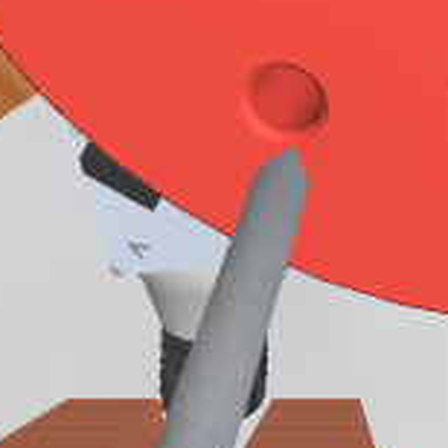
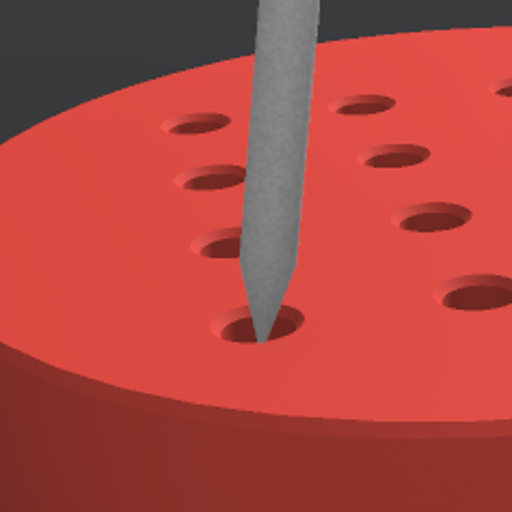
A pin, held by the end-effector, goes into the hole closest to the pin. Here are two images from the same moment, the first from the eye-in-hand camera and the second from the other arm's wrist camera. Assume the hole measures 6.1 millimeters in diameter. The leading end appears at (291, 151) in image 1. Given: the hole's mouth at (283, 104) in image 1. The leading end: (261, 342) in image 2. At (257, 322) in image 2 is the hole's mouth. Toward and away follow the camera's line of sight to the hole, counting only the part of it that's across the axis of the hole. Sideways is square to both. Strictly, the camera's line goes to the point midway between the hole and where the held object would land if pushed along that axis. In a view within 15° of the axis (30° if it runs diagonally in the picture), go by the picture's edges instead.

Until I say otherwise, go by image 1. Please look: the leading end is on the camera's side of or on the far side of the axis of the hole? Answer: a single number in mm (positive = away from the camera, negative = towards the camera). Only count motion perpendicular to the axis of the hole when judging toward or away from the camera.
3.3
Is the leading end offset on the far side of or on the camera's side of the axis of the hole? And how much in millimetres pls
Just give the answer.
3.3 mm to the far side
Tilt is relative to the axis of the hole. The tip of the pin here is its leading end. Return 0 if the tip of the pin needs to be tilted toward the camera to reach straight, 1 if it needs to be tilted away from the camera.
0
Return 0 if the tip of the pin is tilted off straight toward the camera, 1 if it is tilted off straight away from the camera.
1
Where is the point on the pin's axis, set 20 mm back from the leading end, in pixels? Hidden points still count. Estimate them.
(254, 265)
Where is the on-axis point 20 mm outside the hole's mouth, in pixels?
(195, 234)
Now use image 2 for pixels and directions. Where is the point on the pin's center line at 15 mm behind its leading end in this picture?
(277, 155)
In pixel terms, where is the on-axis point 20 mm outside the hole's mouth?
(229, 81)
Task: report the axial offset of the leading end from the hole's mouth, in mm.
0.2
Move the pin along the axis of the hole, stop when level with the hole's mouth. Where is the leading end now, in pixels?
(261, 344)
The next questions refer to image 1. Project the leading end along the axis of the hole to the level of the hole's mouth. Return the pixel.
(292, 149)
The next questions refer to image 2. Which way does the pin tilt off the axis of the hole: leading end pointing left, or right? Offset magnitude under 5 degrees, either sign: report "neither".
left
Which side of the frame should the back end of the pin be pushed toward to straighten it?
Left
